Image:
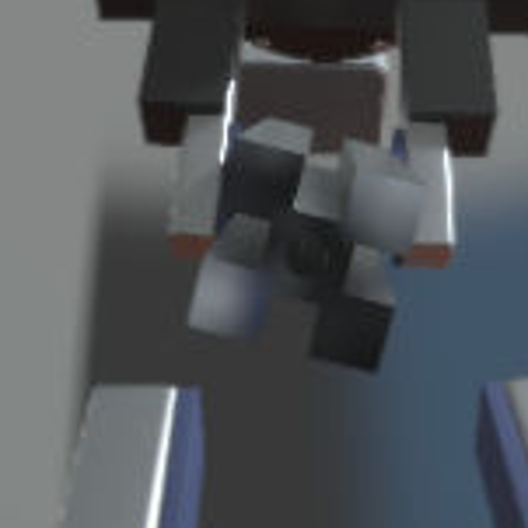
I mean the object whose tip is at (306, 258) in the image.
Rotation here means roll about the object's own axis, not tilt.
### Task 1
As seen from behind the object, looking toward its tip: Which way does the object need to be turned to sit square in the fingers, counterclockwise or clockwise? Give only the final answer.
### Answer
Clockwise

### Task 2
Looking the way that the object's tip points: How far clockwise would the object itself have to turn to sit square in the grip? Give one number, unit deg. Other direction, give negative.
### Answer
12.7

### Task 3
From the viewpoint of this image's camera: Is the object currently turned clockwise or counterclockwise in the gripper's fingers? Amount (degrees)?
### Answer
12.7° clockwise

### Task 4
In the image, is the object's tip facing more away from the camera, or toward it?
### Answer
Toward
